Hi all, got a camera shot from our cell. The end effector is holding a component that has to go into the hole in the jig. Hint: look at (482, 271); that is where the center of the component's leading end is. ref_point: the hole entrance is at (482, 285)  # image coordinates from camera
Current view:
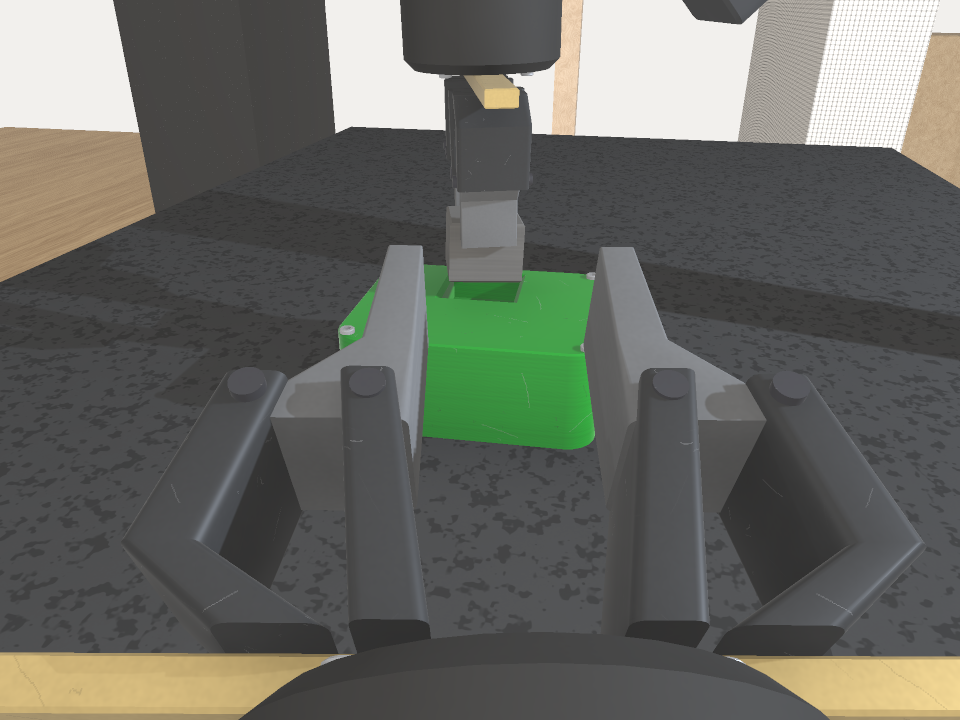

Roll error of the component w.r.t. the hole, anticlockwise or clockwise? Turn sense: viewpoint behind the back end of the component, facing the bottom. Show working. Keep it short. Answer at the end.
Across its bottom, its midline runs from (449, 271) to (514, 271)
Matched to the hole, that would run from (449, 268) to (514, 274)
So it's rolled about 14° anticlockwise
Final answer: anticlockwise

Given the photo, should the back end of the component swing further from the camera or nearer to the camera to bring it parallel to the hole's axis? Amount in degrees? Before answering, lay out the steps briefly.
If it were straight, the component would be seen about 70° from end-on
It's seen about 71° from end-on
Its back end leans 71 - 70 = 1° further from the camera, so its bottom points nearer to the camera
Final answer: nearer, 1°

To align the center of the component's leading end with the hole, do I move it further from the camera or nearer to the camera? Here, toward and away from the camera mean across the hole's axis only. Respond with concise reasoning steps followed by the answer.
Bottom at (482, 271), hole at (482, 285)
Gap along the axis ≈ 7.8 mm
Pushed straight in, it lands at (481, 287)
Its miss has a component of 2.2 px nearer to the camera
Scale that way ≈ 0.79 px/mm
Offset = 2.2 / 0.79 = 2.8 mm
Final answer: further

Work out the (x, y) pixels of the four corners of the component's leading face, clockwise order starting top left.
(447, 260), (510, 261), (519, 282), (451, 282)

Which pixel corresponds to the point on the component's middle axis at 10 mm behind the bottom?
(482, 249)

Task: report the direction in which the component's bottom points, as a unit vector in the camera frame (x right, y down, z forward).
[-0.04, 0.90, 0.43]

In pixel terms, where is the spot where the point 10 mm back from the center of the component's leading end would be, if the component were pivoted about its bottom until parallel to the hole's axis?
(482, 249)
